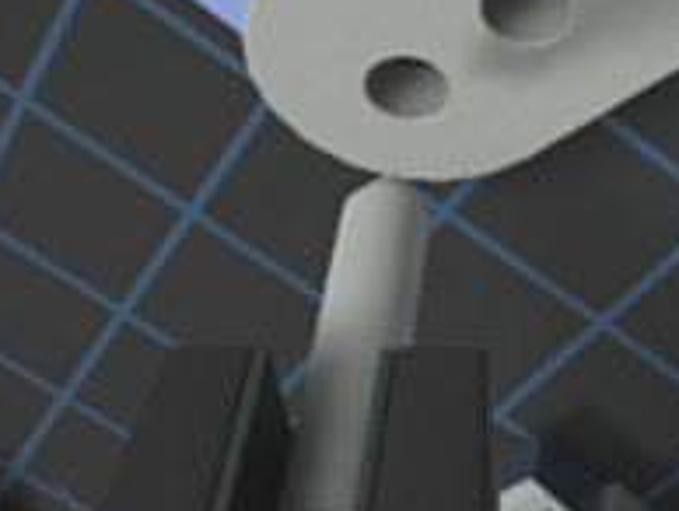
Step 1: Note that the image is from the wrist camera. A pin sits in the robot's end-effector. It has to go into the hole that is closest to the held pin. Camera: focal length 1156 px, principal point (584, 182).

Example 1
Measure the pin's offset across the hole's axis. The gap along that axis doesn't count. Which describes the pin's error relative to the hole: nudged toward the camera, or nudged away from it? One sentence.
It's nudged away from the camera.
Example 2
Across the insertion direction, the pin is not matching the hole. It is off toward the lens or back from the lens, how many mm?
Back from the lens, 1.4 mm.
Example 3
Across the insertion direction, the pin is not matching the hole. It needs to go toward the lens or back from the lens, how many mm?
Toward the lens, 1.4 mm.
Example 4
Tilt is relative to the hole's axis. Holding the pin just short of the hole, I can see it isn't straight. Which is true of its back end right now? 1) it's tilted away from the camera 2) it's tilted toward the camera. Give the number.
2
